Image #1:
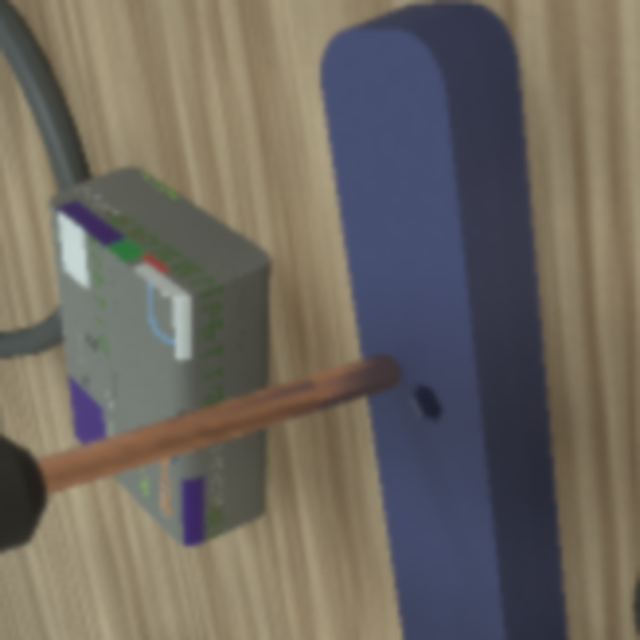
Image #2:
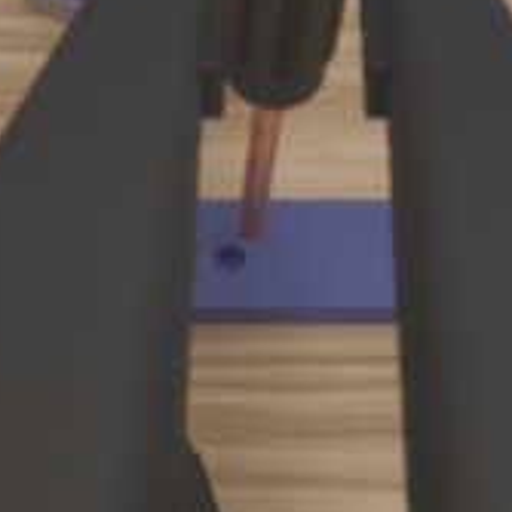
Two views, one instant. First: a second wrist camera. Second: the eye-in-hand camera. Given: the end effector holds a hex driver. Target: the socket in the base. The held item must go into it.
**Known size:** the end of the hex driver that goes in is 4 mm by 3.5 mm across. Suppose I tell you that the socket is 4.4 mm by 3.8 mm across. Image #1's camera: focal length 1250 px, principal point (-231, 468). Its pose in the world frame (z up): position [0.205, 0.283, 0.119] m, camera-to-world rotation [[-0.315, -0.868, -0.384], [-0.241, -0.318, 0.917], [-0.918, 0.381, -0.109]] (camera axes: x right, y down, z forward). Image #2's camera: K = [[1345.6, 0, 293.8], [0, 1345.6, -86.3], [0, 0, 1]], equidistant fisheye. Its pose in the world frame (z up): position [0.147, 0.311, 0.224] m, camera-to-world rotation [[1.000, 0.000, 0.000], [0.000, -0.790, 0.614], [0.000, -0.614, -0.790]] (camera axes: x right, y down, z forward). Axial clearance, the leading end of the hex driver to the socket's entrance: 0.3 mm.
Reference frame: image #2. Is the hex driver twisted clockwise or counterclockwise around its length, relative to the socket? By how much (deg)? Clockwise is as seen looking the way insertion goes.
Hard to tell from this view: probably between 14° clockwise and 15° counterclockwise. I'd look again from closer, or from another side.

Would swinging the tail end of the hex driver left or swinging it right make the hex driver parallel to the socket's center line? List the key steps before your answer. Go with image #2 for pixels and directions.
Tip at (250, 230)
50 mm back along its center line: (277, 44)
If it were straight, that would be at (238, 57)
The difference has a component of 40.4 px right
At about 8.33 px/mm, that's 40.4 / 8.33 = 4.8 mm
Its tail end leans asin(4.8 / 50) = 6° that way, so its tip points left
So: left

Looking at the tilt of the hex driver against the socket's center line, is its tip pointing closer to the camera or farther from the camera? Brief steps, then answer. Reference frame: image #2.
Tip at (250, 230)
50 mm back along its center line: (277, 44)
If it were straight, that would be at (238, 57)
The difference has a component of 11.7 px farther from the camera
At about 7.05 px/mm, that's 11.7 / 7.05 = 1.7 mm
Its tail end leans asin(1.7 / 50) = 2° that way, so its tip points closer to the camera
So: closer

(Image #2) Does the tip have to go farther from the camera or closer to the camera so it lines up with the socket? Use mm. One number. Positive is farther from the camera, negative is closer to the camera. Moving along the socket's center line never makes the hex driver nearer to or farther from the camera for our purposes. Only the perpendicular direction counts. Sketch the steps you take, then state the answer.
Image #2: tip at (250, 230), socket at (230, 257)
Image #1: tip at (391, 369), socket at (425, 403)
Let g be the gap along the axis, d the offset away from image #2's camera, and s the offset to the right in image #2
s ≈ 3.4 mm
In image #2 it looks 3.7 mm out along the axis: 0.4 g + 0.92 d - 0.02 s = 3.7
In image #1 it looks 1.4 mm out along the axis: 0.84 g + 0.48 d - 0.24 s = 1.4
Solving: g = 0.4 mm, d = 3.9 mm
So: -3.9
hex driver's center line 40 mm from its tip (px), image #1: (52, 473)
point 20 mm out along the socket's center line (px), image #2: (224, 199)
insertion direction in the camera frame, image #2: [0.00, 0.61, 0.79]
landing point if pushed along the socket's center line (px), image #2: (250, 231)
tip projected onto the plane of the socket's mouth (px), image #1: (393, 368)

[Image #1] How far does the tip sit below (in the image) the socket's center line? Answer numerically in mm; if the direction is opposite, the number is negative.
-4.7

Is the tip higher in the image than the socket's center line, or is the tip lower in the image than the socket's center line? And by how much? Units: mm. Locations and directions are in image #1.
higher, 4.7 mm

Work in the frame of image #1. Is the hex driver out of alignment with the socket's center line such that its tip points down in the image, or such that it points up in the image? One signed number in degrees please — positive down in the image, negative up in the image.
6

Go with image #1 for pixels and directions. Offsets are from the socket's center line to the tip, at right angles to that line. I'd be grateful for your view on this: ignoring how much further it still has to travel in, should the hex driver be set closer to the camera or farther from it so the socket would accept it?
closer
